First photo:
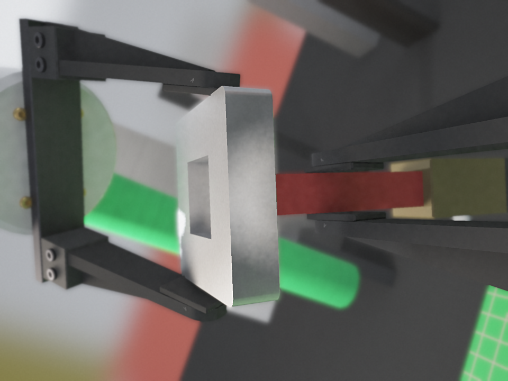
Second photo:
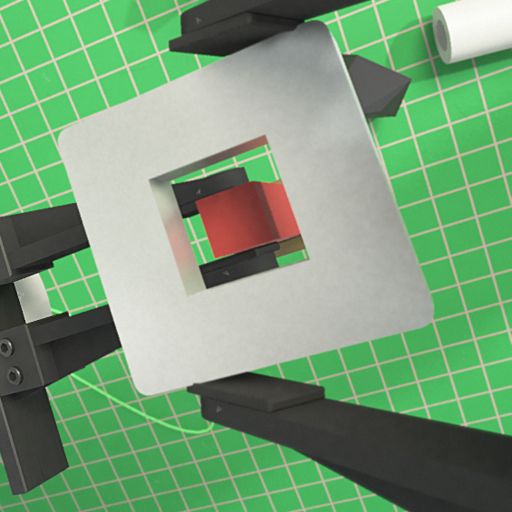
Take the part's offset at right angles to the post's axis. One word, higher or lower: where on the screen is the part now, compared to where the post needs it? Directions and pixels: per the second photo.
higher
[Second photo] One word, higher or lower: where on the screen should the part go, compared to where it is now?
lower
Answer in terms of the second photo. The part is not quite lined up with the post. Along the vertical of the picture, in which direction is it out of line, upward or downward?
Upward
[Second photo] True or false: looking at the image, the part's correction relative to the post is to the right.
False
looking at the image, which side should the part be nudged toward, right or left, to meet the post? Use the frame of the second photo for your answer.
left
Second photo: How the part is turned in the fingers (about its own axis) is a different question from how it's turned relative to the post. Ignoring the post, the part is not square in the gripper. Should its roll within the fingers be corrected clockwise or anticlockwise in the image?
Clockwise
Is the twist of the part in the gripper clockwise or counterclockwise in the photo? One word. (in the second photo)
counterclockwise
